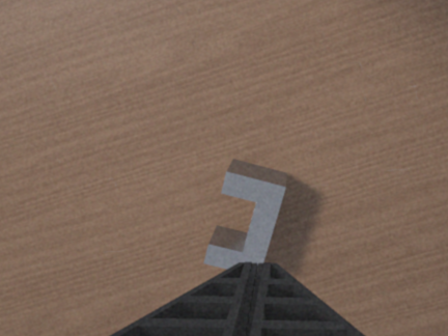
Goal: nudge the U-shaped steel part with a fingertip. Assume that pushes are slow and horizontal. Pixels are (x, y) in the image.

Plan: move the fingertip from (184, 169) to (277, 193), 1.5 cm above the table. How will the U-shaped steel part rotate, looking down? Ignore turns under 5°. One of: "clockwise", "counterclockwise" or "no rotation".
clockwise
